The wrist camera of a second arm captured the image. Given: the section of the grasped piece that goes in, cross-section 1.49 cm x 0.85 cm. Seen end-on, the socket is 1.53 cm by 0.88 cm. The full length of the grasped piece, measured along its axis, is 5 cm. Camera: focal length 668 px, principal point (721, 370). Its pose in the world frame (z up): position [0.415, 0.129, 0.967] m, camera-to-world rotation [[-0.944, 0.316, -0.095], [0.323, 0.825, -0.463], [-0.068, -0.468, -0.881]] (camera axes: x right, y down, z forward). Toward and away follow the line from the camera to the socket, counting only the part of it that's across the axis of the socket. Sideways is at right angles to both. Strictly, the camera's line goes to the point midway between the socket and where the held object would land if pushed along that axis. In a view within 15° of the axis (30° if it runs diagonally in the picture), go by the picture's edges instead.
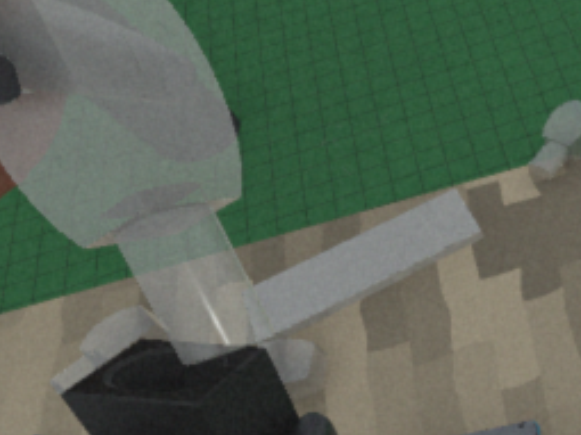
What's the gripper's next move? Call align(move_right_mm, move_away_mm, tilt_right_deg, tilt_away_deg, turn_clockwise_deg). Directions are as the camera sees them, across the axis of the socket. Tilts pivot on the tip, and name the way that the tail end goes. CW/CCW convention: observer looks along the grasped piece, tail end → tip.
align(-7.7, 9.3, -1, -30, -14)

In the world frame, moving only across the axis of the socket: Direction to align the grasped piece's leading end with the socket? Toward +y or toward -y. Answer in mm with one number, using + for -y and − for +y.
5.2

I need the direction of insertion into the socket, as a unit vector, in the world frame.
[0.21, 0.38, -0.90]

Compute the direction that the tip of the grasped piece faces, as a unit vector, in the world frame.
[-0.04, 0.76, -0.65]

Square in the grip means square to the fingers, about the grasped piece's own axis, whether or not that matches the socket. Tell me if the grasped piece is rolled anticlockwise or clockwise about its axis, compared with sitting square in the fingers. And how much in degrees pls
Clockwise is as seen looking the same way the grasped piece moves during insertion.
anticlockwise, 1°
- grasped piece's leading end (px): (230, 350)
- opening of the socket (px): (166, 368)
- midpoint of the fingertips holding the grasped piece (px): (97, 79)
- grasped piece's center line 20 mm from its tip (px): (157, 212)
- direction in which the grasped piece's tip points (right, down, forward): [0.32, 0.92, 0.23]
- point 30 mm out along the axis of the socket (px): (44, 166)
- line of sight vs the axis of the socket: 62°
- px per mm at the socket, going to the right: 8.6
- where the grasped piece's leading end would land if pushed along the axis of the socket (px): (243, 374)
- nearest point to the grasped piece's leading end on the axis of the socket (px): (152, 344)
